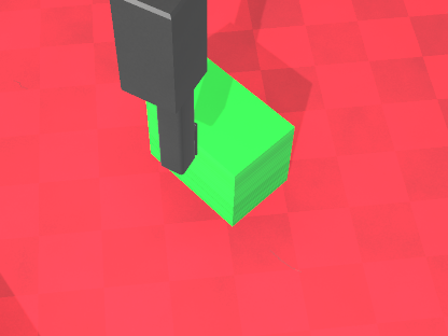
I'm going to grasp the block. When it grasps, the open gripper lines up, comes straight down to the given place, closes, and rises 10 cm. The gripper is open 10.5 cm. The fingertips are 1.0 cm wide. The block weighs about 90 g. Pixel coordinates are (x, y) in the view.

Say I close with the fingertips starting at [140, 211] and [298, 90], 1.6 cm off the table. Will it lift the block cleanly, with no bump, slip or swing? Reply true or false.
true
